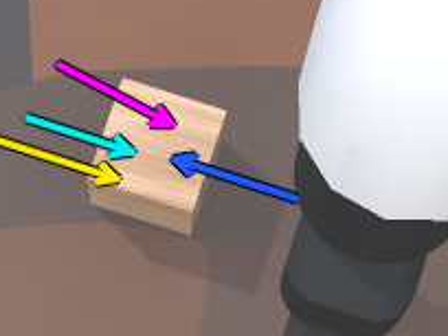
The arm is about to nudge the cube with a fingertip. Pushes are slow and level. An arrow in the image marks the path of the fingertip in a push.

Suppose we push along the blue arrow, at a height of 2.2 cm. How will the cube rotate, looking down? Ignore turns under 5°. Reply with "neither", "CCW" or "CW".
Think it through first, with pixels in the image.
The push goes from (296, 198) to (174, 159).
In the image, it goes mostly left.
The center of mass is at (157, 158). Projected to the push's height, it's at (157, 153).
The push's line passes through the center of mass.
Pushing left, through the center of mass, slides it with almost no turn.
Answer: neither
